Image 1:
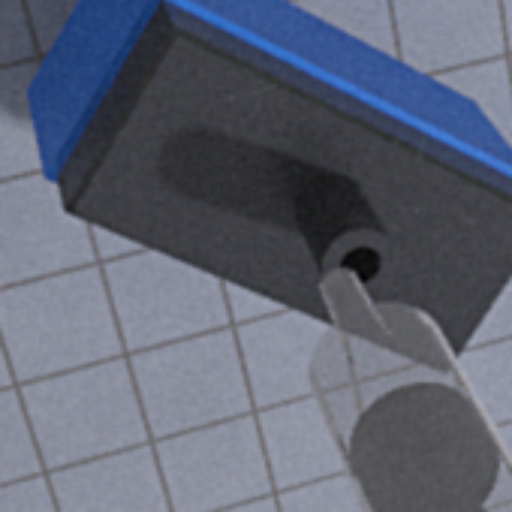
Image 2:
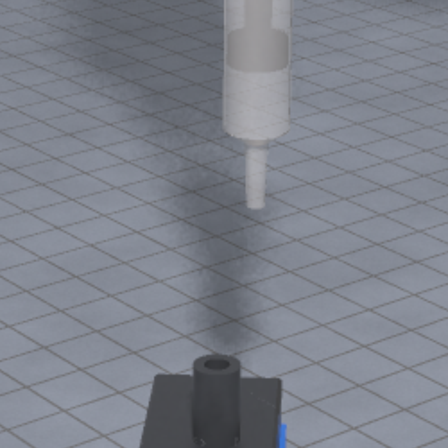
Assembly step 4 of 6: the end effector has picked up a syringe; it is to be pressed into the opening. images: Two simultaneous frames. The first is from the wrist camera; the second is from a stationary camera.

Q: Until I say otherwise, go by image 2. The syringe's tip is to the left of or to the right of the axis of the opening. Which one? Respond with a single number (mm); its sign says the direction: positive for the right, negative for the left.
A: 7.8
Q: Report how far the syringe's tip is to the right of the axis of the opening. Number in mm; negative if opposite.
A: 7.8
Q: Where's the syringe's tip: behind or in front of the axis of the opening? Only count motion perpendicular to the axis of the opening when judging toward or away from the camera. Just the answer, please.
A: behind
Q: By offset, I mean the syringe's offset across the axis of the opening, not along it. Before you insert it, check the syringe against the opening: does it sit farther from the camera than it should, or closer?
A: Farther
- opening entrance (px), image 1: (360, 265)
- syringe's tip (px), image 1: (339, 284)
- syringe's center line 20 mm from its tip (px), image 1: (384, 377)
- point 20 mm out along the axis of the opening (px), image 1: (400, 340)
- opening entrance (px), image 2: (217, 364)
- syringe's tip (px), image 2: (255, 205)
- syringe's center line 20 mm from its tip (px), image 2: (256, 116)
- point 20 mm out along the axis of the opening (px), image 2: (217, 277)
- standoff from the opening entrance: 30.1 mm
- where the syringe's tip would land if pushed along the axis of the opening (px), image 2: (253, 334)
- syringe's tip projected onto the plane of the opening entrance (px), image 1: (283, 171)
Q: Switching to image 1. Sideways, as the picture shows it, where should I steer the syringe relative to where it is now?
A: Further right
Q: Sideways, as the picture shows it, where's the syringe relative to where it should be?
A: Too far left
